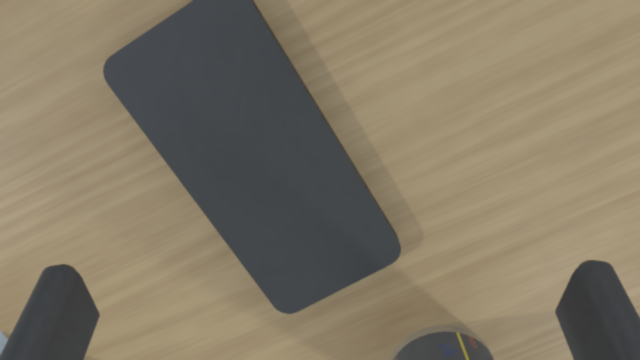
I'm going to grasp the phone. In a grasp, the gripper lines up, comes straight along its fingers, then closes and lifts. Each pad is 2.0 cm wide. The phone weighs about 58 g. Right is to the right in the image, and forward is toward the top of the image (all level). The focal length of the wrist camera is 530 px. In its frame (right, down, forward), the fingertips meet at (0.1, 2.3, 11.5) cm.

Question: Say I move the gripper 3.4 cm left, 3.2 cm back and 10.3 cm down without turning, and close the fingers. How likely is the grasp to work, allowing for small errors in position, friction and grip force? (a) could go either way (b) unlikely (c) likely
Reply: b

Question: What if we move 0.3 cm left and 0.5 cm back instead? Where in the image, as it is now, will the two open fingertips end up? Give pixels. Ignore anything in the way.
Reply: (85, 306) and (544, 302)

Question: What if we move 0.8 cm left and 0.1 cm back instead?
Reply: (57, 291) and (522, 287)

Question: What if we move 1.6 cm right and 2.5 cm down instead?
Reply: (194, 234) and (581, 231)

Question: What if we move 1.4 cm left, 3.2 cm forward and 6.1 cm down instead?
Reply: (113, 85) and (446, 81)

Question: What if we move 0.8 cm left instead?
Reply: (55, 288) and (521, 284)

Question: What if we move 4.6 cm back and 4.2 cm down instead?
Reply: (168, 340) and (482, 338)

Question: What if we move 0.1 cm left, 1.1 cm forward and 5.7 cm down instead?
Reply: (160, 156) and (487, 152)
